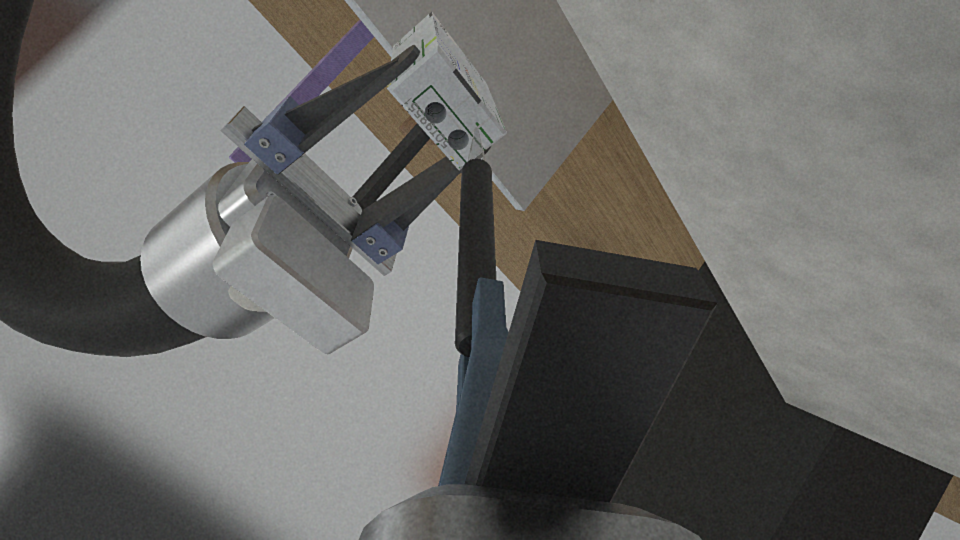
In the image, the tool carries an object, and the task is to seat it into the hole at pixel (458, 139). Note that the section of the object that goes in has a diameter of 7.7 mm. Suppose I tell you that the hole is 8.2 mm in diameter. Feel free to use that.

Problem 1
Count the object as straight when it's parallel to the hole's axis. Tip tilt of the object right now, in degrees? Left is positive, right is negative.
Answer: -6.7°
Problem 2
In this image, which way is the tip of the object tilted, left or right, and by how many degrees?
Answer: Right, 6.7 degrees
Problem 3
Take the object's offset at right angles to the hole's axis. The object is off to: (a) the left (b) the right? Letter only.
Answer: b
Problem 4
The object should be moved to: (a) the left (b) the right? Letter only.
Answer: a
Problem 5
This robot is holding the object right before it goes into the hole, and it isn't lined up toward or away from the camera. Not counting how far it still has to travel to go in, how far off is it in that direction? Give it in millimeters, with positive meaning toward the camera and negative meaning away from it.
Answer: +3.0 mm
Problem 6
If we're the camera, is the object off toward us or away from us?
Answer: toward us
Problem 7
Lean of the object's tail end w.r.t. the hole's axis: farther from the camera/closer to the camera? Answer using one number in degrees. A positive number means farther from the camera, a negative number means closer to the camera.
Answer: 5.1
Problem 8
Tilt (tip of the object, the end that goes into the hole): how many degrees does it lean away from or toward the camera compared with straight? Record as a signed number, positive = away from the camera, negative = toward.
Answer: -5.1°
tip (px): [476, 129]
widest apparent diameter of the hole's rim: 21 px
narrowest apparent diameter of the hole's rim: 20 px
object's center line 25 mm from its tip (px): [476, 161]
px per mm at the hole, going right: 2.6
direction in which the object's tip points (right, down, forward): [-0.01, -0.64, 0.76]
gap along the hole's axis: 1.8 mm
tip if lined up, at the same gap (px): [458, 141]
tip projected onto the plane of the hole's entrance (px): [476, 127]
